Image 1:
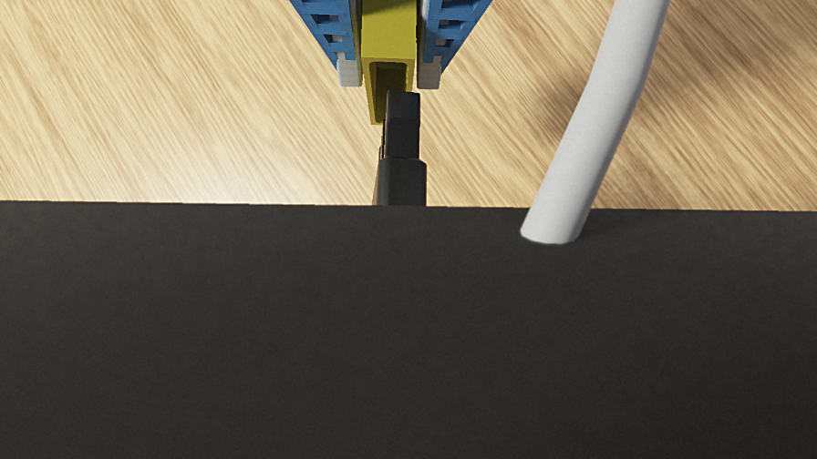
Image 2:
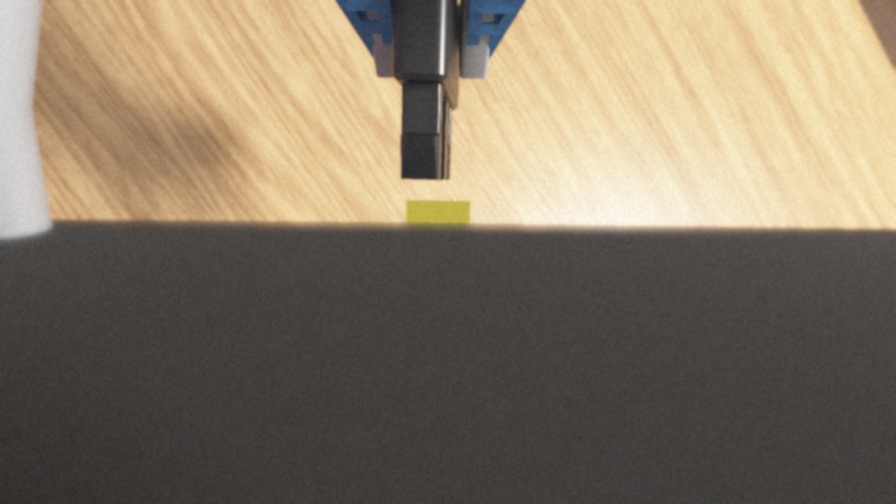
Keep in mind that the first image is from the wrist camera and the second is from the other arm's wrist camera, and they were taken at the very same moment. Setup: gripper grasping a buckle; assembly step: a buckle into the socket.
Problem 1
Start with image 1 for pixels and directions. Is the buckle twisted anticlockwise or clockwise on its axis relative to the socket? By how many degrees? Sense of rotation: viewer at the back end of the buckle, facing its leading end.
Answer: clockwise, 6°

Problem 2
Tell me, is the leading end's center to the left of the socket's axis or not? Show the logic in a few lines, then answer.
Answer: Leading end at [396, 126], socket at [389, 98]
Gap along the axis ≈ 7.3 mm
Pushed straight in, it lands at [397, 101]
Its miss has a component of 8.3 px to the right
Scale that way ≈ 3.61 px/mm
Offset = 8.3 / 3.61 = 2.3 mm
Final answer: no

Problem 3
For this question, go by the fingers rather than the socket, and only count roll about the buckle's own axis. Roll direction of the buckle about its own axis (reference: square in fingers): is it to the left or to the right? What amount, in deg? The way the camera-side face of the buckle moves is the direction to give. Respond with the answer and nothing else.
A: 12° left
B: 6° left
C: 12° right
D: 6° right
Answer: D

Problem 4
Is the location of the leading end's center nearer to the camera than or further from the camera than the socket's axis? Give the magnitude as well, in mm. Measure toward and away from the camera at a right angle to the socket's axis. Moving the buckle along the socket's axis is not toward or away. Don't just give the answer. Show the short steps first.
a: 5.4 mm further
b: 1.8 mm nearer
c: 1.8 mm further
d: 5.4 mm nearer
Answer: Image 1: leading end at [396, 126], socket at [389, 98]
Image 2: leading end at [428, 179], socket at [438, 209]
Let g be the gap along the axis, d the offset away from image 1's camera, and s the offset to the right in image 1
s ≈ 2.3 mm
In image 1 it looks 7.3 mm out along the axis: 0.9 g + 0.43 d = 7.3
In image 2 it looks 7.1 mm out along the axis: 1.0 g - 0.09 d = 7.1
Solving: g = 7.3 mm, d = 1.8 mm
Final answer: c

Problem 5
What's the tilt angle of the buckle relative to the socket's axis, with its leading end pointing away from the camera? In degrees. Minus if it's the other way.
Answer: 9

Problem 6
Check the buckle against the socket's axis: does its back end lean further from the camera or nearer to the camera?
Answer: nearer

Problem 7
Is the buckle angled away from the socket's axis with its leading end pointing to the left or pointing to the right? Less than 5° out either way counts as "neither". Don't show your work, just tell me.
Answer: neither

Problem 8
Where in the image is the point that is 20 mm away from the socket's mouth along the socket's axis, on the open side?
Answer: [387, 168]

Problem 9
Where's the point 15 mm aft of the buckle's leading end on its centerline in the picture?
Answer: [395, 175]

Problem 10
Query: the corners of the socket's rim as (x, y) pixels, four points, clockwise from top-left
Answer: [368, 61], [408, 62], [403, 124], [375, 123]

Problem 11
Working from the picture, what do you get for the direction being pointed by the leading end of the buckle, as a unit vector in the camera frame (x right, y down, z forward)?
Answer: [0.02, -0.96, 0.27]

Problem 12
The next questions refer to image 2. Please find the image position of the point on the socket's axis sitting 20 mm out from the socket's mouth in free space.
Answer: [438, 125]

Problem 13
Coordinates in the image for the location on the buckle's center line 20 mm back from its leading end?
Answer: [430, 92]

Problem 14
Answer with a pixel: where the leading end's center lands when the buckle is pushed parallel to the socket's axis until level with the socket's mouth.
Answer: [428, 210]

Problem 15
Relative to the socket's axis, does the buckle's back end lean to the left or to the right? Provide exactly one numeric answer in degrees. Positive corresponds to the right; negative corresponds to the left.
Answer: 1
